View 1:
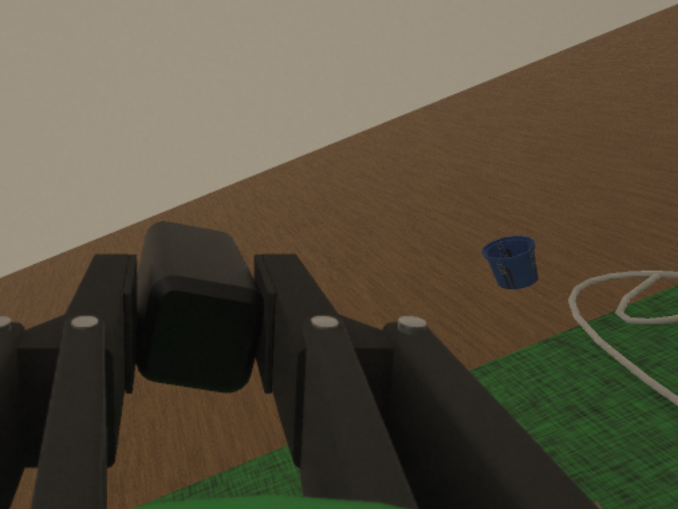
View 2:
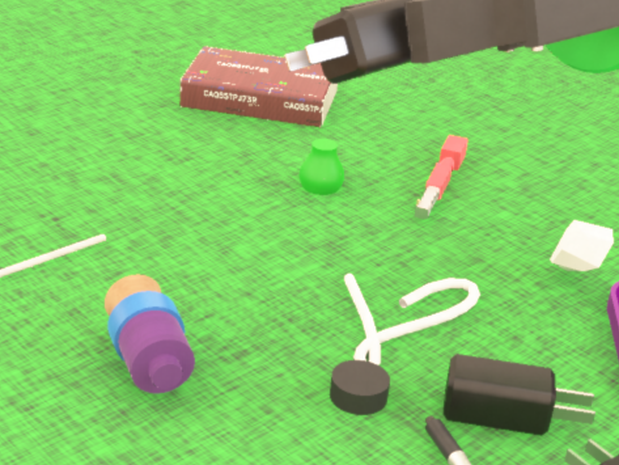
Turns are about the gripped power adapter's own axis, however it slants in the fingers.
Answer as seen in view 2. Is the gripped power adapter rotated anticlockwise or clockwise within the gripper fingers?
Anticlockwise
